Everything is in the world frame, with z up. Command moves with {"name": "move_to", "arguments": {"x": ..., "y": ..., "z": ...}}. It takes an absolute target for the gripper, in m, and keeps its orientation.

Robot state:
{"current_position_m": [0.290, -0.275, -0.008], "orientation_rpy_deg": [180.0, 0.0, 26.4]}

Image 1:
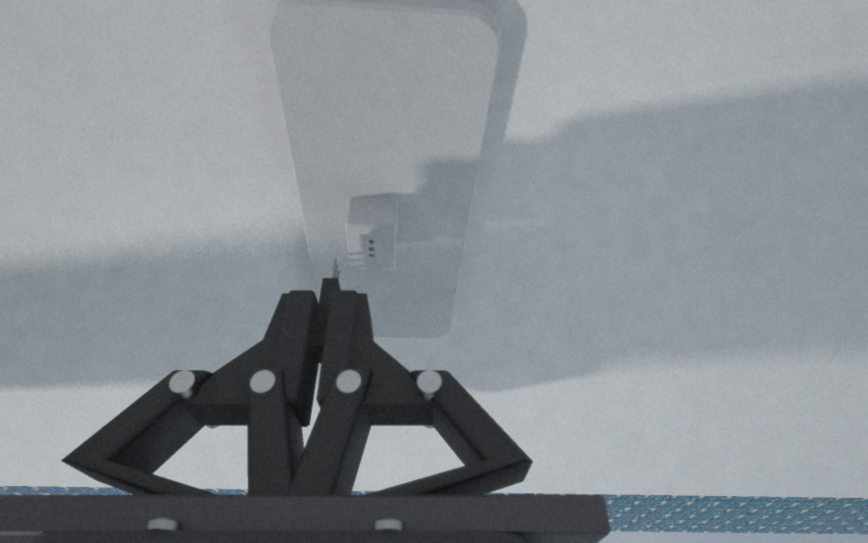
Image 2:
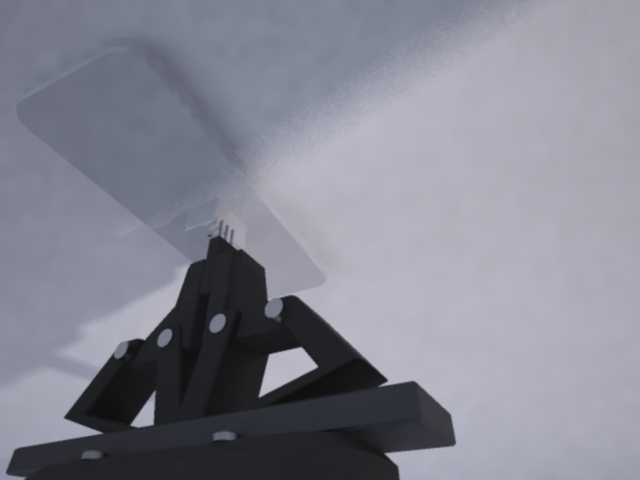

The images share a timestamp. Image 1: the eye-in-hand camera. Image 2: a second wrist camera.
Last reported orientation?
[180.0, 0.0, 26.4]

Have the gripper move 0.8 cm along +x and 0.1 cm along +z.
{"name": "move_to", "arguments": {"x": 0.298, "y": -0.275, "z": -0.007}}
